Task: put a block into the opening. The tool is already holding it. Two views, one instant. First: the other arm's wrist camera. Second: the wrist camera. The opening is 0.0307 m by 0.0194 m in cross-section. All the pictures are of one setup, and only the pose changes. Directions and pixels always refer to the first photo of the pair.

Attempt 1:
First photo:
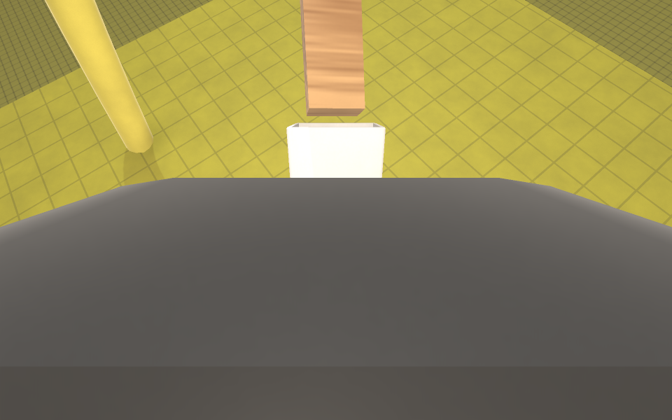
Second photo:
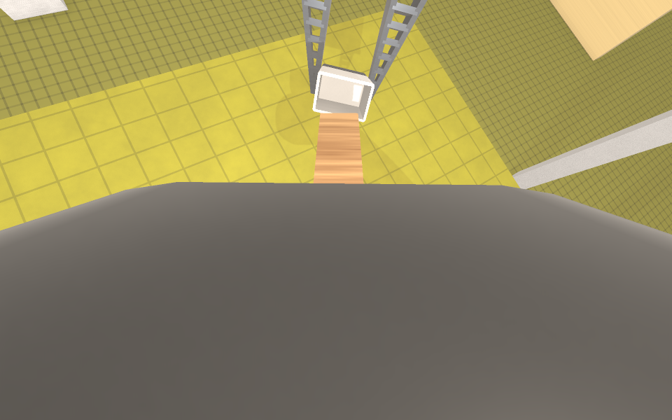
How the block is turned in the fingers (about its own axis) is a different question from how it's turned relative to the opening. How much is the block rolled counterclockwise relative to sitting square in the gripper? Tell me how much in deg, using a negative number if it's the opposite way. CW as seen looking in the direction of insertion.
0.0

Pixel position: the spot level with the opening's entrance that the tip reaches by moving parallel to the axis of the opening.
(334, 122)

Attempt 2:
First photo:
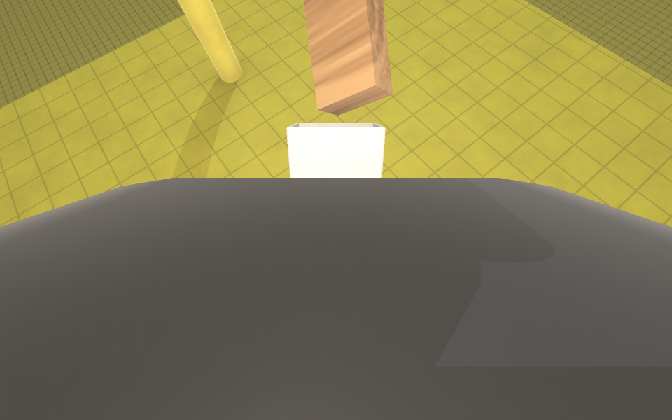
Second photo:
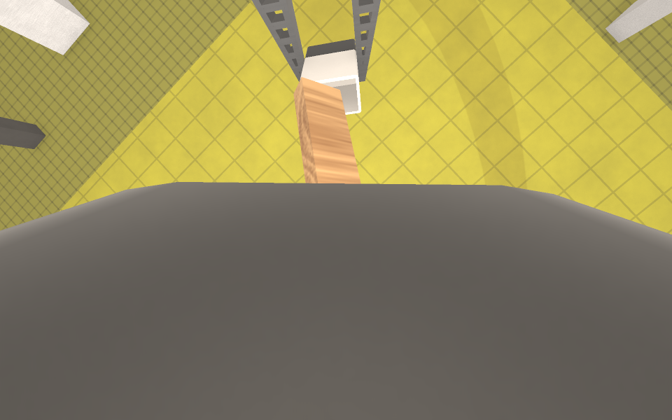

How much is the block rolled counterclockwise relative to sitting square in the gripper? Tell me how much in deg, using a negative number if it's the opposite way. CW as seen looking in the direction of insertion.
-29.7

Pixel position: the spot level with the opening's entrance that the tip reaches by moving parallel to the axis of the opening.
(353, 126)

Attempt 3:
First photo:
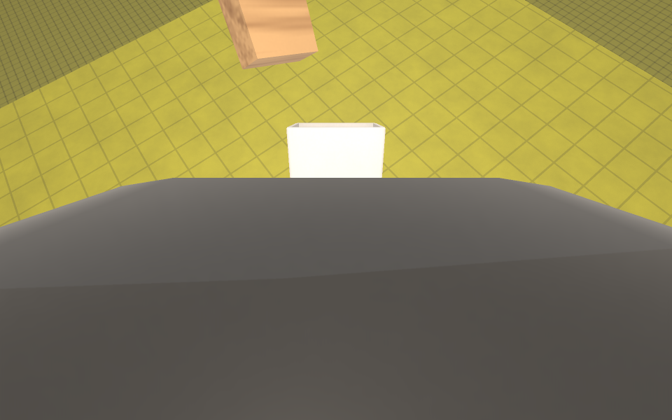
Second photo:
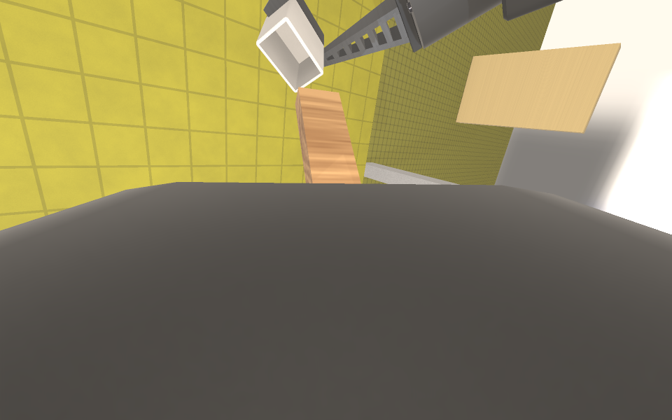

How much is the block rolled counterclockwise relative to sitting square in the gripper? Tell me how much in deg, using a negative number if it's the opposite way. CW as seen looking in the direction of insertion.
-16.9

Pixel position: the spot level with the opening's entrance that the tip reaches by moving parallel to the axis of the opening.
(286, 126)
